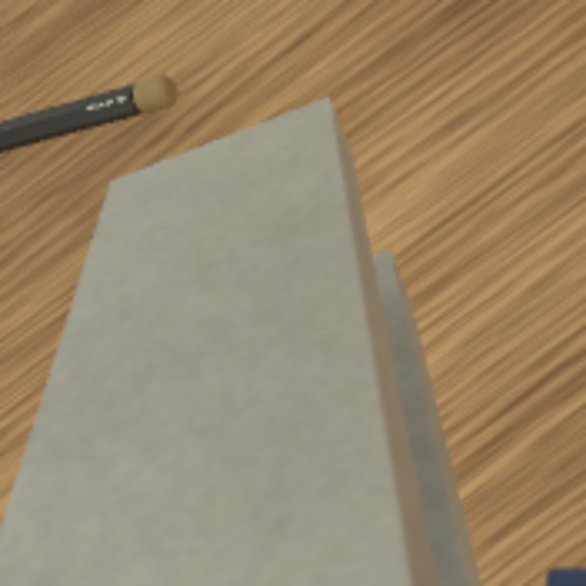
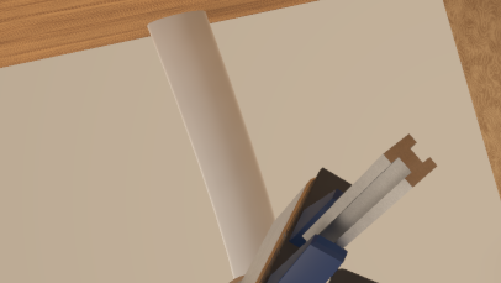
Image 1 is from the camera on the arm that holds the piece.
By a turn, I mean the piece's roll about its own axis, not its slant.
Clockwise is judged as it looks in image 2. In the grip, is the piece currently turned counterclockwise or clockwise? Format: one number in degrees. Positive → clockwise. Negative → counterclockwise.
22

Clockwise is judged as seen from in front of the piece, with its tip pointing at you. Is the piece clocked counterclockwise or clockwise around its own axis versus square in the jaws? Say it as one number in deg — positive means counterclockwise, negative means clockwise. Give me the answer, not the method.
-22

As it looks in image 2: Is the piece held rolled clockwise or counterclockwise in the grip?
clockwise

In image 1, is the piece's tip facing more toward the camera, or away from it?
away
